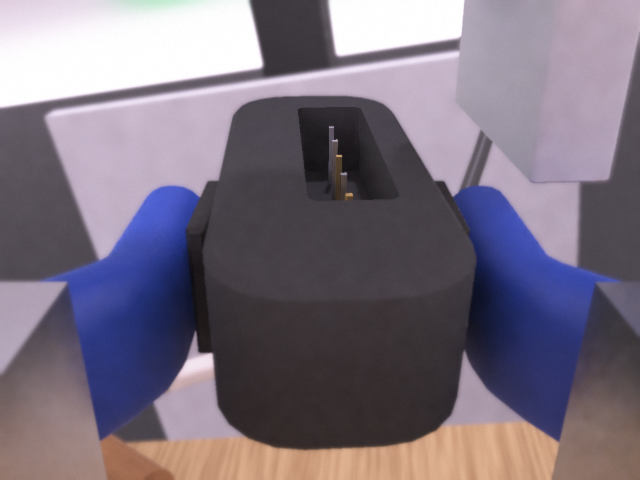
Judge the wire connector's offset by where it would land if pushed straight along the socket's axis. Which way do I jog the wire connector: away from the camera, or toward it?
toward
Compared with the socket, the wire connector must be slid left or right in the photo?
Left
